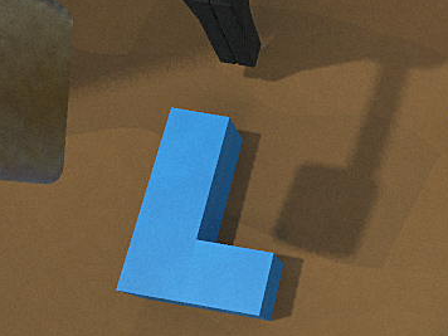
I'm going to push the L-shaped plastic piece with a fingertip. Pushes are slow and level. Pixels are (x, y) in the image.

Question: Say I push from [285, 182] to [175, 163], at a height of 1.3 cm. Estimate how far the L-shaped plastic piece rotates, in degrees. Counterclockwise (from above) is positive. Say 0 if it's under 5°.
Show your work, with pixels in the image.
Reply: In the image, it goes mostly left.
The center of mass is at [198, 228].
The push's line passes above the center of mass.
Pushing left, above the center of mass, turns it counterclockwise.
Answer: 35
